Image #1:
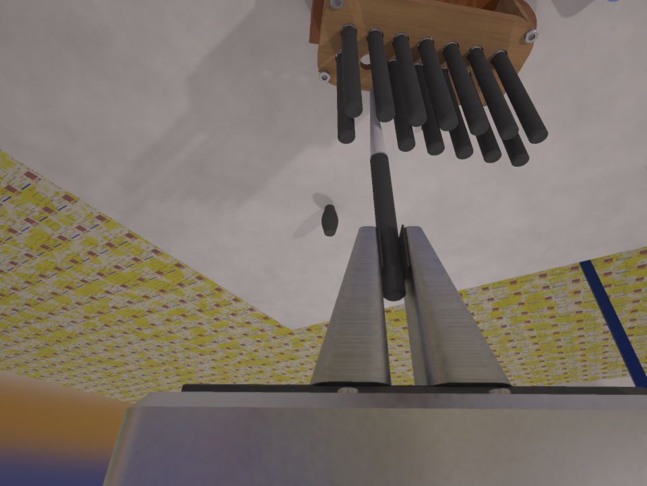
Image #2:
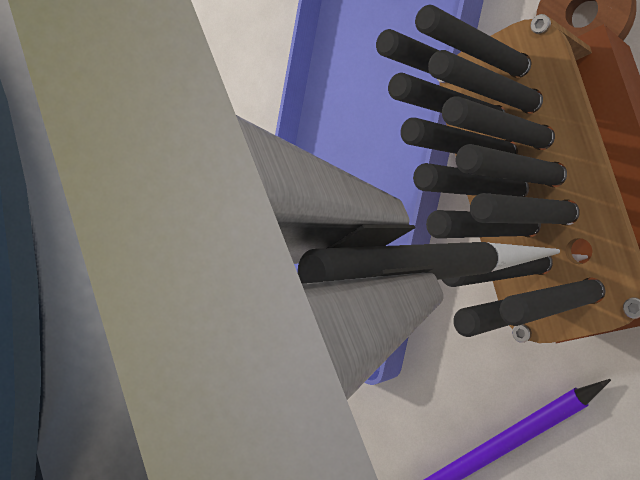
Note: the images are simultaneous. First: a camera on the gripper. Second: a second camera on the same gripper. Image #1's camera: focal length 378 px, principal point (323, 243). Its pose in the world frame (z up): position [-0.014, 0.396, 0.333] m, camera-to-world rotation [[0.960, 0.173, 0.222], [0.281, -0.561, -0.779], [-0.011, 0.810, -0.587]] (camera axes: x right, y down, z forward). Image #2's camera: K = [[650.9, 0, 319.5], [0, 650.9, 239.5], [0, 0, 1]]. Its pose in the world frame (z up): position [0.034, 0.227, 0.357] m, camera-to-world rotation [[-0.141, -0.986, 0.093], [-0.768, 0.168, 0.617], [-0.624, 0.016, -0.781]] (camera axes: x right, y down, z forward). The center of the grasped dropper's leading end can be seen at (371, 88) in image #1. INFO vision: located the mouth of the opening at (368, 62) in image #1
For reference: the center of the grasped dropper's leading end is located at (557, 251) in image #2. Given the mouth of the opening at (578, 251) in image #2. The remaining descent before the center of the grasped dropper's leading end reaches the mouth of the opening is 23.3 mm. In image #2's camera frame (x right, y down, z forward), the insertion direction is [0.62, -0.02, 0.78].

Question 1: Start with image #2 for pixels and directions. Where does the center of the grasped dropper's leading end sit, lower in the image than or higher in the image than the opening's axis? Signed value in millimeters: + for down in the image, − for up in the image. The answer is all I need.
-1

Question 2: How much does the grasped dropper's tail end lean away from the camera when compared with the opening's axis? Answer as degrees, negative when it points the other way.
0

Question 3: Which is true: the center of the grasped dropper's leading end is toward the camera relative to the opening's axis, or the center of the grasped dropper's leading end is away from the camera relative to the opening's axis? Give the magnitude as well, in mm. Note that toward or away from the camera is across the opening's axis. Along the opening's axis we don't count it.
Toward, 1 mm

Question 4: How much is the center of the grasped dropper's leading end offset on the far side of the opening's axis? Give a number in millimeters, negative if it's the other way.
-1
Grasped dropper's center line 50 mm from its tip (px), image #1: (378, 153)
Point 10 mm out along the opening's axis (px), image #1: (369, 72)
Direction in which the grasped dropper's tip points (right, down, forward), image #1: [0.01, -0.81, 0.59]
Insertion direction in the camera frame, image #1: [0.01, -0.81, 0.59]
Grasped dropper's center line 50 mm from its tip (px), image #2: (490, 257)
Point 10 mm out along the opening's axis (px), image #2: (569, 252)
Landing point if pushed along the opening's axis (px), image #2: (581, 249)
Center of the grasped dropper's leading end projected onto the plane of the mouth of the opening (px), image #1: (368, 64)

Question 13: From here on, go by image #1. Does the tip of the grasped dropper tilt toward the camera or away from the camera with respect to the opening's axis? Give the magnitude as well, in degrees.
0°
